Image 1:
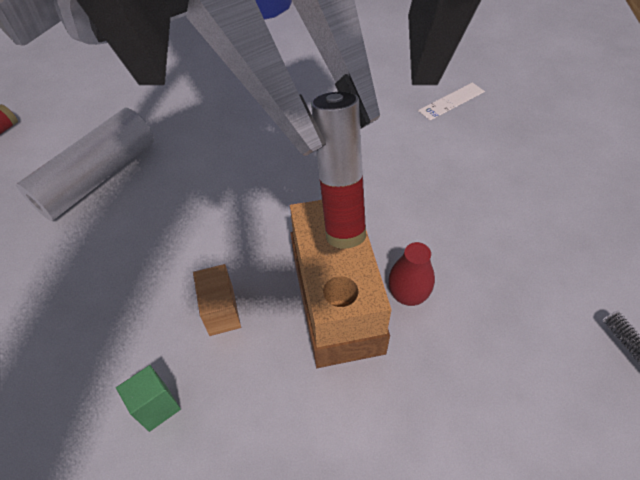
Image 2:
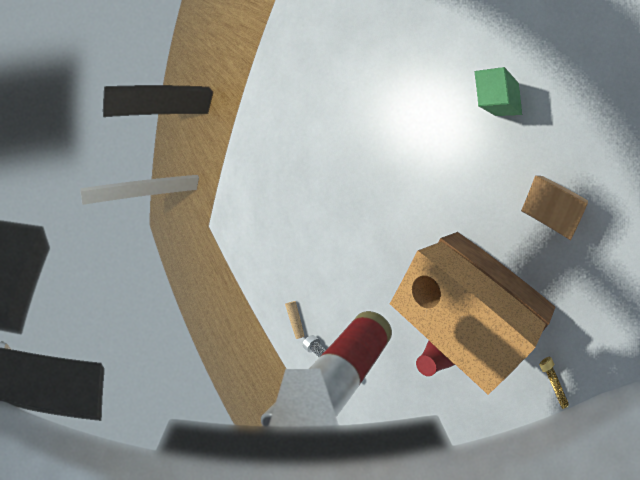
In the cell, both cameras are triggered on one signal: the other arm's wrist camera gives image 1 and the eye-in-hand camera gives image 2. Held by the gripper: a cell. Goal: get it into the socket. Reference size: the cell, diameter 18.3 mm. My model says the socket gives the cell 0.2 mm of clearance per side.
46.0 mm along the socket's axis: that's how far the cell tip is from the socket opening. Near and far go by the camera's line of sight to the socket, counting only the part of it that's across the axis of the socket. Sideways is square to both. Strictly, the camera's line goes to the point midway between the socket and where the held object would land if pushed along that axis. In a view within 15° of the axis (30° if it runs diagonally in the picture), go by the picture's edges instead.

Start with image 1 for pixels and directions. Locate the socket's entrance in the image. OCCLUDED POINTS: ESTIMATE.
(340, 291)

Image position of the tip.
(346, 236)

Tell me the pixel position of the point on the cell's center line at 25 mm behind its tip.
(342, 189)

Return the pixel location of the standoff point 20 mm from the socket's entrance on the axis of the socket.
(341, 271)

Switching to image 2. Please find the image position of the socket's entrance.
(425, 292)

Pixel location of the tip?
(373, 328)

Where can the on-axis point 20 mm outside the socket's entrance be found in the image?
(405, 303)

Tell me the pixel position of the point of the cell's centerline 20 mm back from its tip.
(352, 355)

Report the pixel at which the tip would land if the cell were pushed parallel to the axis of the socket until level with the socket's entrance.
(426, 297)

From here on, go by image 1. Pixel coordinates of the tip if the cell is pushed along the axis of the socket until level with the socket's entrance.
(344, 287)

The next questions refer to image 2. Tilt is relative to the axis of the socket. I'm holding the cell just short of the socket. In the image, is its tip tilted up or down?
Up

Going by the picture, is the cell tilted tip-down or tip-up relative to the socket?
tip-up

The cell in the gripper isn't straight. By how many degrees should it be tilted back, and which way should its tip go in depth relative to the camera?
8.3°, tip toward the camera

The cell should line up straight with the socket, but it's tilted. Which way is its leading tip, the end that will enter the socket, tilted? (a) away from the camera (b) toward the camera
a

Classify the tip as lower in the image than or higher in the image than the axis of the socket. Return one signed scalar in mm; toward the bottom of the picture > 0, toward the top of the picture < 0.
2.6

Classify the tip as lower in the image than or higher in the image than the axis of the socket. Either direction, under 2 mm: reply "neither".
lower

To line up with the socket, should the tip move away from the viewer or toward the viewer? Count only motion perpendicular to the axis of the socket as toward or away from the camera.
toward

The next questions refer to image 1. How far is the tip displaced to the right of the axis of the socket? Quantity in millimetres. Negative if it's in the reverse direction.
2.1
